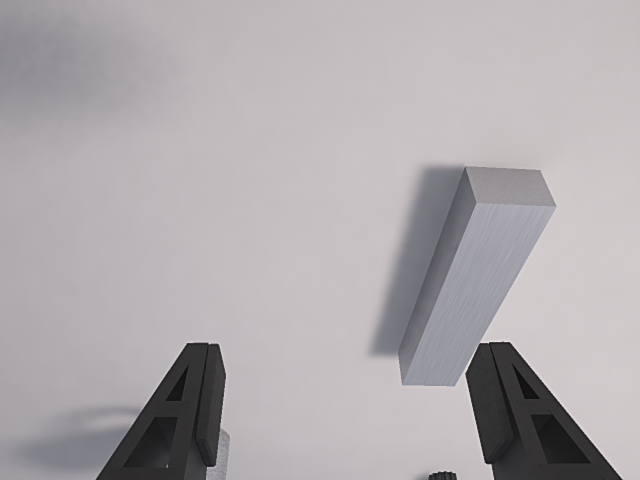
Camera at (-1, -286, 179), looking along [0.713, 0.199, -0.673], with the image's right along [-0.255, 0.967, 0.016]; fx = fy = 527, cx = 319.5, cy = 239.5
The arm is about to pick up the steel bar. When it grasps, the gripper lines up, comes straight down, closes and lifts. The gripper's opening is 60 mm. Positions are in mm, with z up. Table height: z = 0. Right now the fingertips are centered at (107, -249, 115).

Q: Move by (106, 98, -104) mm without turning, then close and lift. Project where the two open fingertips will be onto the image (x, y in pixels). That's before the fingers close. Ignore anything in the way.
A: (397, 305) and (505, 305)

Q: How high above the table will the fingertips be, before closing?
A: 11 mm

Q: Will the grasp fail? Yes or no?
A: No
